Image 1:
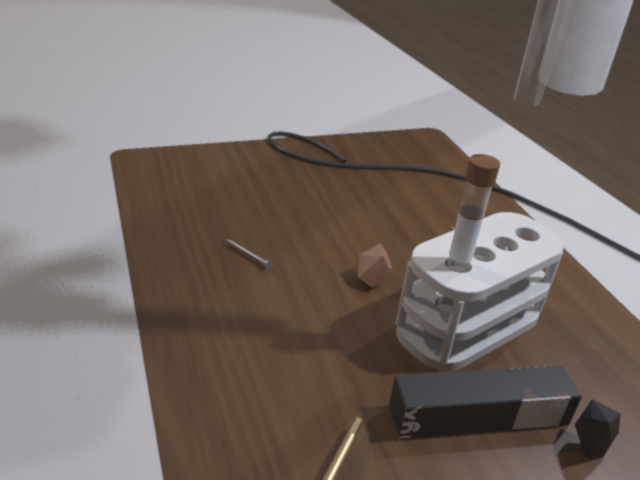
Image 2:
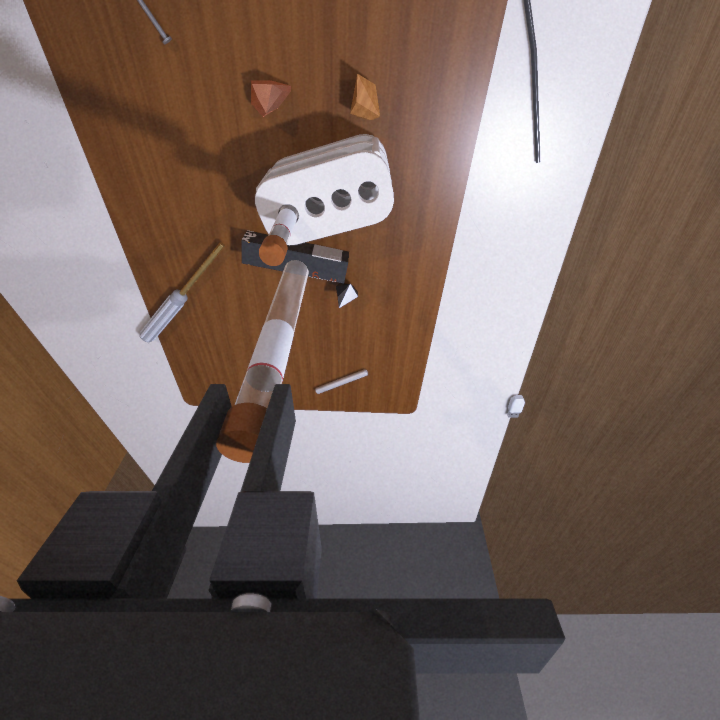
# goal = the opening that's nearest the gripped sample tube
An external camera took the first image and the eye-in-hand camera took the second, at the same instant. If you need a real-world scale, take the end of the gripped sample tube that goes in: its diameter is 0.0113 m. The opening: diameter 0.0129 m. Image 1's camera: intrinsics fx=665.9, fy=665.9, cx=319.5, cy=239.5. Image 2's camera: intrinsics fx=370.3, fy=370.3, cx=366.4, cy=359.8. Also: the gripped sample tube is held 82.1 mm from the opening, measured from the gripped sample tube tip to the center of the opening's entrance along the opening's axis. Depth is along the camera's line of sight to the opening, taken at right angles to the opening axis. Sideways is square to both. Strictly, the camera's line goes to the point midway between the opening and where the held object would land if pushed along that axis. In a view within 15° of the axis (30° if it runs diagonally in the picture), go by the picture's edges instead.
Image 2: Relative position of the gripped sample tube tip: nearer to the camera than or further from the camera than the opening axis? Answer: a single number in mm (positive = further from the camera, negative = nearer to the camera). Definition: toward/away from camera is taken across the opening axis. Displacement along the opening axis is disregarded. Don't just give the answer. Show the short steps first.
Image 2: tip at (296, 270), opening at (314, 207)
Image 1: tip at (526, 101), opening at (482, 253)
Let g be the gap along the axis, d the offset away from image 2's camera, and s the offset to the right in image 2
s ≈ 0.4 mm
In image 2 it looks 29.3 mm out along the axis: 0.35 g + 0.94 d = 29.3
In image 1 it looks 68.4 mm out along the axis: 0.84 g - 0.51 d + 0.19 s = 68.4
Solving: g = 81.8 mm, d = 0.7 mm
So: 0.7
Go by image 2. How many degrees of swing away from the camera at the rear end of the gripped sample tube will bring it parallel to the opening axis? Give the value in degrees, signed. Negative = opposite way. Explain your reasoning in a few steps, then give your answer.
If it were straight, the gripped sample tube would be seen about 30° from end-on
It's seen about 27° from end-on
Its rear end leans 30 - 27 = 3° nearer to the camera, so its tip points further from the camera
So: 3
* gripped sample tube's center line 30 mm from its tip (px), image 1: (545, 31)
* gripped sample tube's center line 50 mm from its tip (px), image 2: (278, 330)
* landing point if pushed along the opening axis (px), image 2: (314, 208)
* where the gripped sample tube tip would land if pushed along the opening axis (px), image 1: (483, 254)
